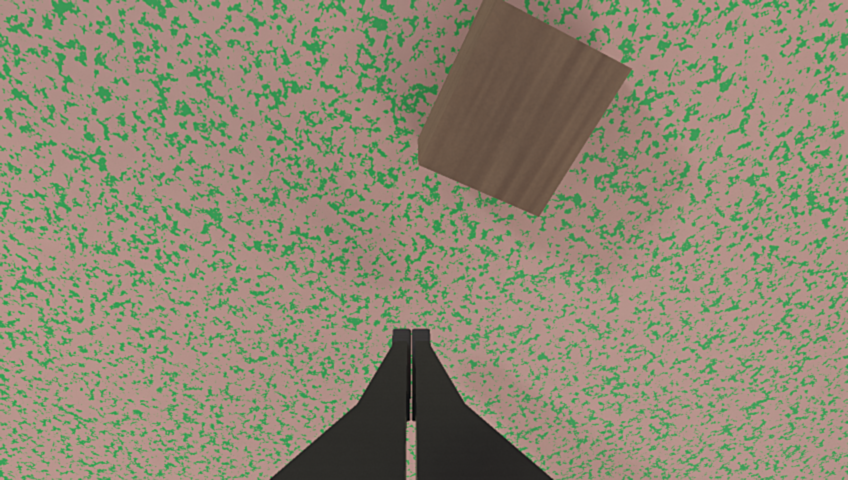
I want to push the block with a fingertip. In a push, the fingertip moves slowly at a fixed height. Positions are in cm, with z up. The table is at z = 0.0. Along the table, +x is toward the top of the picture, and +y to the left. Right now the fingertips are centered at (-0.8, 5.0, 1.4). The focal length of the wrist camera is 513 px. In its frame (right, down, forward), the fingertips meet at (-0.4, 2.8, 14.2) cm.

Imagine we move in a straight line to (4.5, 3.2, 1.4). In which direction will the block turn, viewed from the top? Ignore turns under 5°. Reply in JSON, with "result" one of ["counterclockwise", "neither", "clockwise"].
{"result": "neither"}

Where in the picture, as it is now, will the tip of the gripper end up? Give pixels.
(487, 158)
